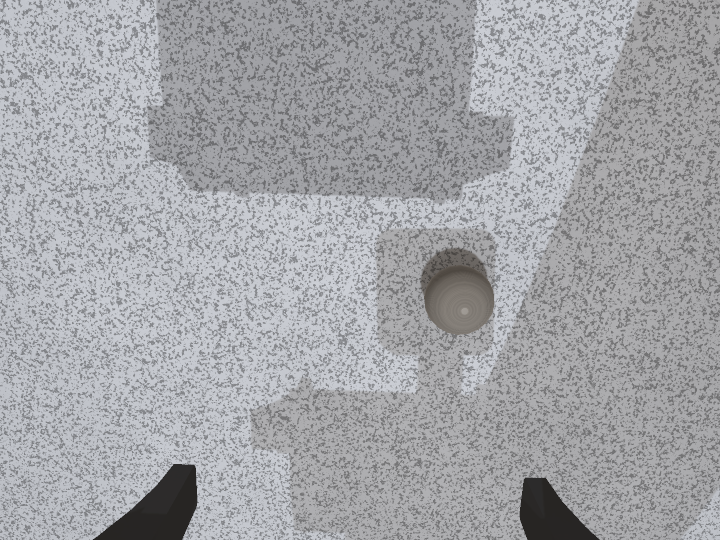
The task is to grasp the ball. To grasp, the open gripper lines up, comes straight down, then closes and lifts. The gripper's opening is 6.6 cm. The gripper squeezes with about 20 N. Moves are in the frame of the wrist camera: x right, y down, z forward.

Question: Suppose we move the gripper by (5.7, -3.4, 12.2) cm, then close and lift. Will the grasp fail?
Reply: No.

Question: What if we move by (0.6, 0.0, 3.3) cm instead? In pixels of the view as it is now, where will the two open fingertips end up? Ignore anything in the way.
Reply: (258, 433) and (507, 442)

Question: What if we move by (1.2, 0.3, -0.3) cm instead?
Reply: (254, 507) and (589, 521)

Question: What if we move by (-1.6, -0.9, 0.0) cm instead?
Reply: (117, 437) and (442, 450)

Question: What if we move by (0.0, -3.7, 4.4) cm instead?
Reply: (243, 291) and (474, 299)

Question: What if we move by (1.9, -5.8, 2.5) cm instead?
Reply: (304, 213) and (568, 221)
